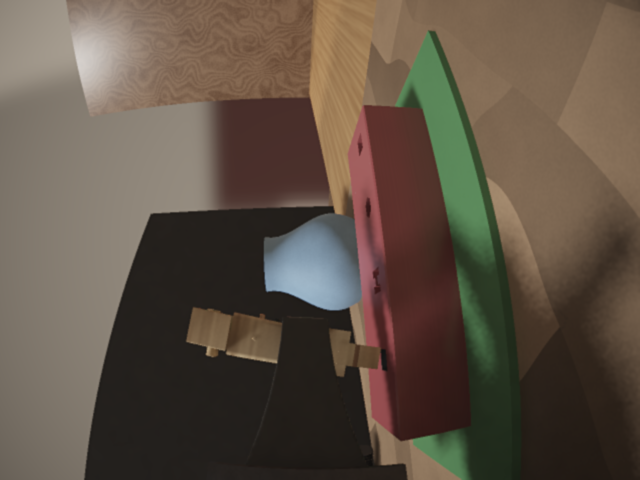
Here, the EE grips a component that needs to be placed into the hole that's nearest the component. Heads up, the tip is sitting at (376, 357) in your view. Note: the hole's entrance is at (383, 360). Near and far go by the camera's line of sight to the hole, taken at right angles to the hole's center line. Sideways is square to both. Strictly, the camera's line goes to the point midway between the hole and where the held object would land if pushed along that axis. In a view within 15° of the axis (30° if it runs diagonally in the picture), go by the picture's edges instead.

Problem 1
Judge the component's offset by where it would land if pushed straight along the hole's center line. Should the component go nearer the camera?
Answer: No
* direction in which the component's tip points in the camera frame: [0.98, 0.18, 0.05]
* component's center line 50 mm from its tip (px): (231, 333)
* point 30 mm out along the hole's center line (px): (299, 367)
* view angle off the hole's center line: 75°
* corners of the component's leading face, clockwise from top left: (375, 347), (381, 347), (377, 369), (372, 367)
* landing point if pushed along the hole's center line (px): (387, 356)
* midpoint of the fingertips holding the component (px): (303, 334)

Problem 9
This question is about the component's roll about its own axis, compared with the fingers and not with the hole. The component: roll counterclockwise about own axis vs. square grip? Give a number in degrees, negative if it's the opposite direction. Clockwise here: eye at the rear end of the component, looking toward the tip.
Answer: -31
